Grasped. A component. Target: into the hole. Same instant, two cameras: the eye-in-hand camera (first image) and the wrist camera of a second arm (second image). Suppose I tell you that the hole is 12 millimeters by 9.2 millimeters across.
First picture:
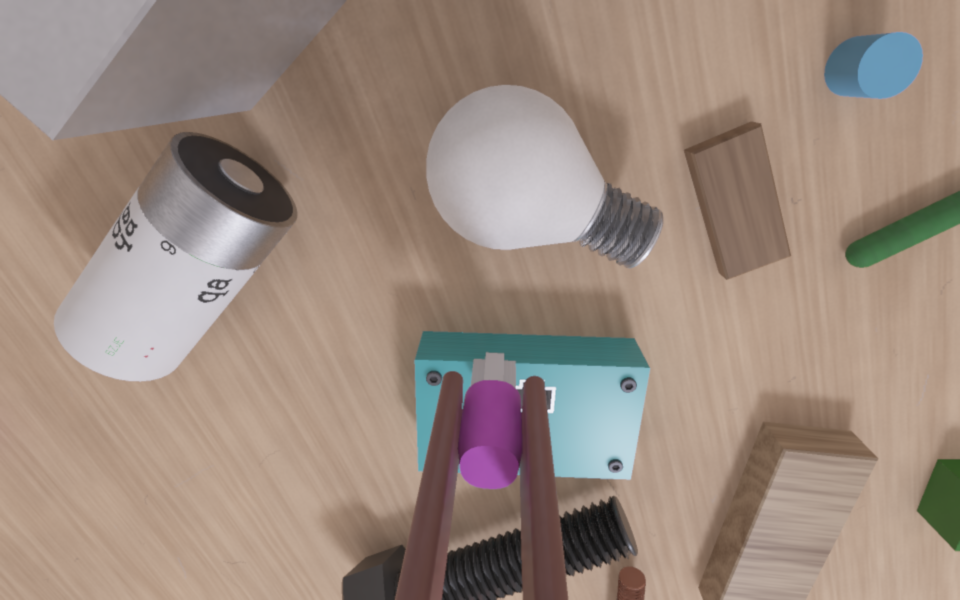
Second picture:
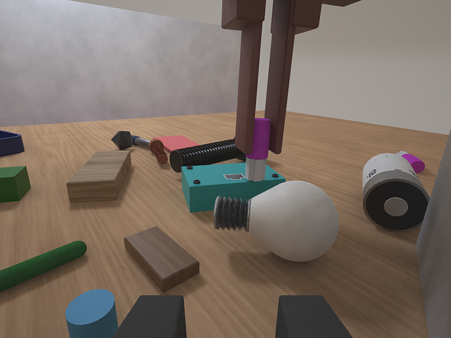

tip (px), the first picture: [494, 369]
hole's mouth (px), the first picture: [530, 399]
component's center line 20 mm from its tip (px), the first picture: [491, 412]
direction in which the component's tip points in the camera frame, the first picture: [0.05, -0.41, 0.91]
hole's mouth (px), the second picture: [234, 176]
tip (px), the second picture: [254, 178]
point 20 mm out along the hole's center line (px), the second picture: [235, 148]
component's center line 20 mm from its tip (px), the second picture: [257, 149]
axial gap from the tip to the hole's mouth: 1.2 mm
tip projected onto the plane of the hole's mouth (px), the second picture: [254, 180]
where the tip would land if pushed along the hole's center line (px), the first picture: [494, 367]
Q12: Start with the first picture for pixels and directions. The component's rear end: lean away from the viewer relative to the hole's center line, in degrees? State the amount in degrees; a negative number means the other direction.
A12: 0
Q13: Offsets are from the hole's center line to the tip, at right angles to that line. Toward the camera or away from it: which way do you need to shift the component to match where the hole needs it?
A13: Away
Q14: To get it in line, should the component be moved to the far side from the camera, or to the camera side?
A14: To the far side from the camera, 11.2 mm.
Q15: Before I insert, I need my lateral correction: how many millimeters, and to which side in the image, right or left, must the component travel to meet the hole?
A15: 10.0 mm, right
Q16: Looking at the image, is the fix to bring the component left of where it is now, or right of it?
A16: The fix is to bring it right.
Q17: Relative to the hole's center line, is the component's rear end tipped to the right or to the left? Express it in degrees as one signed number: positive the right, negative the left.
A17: -1
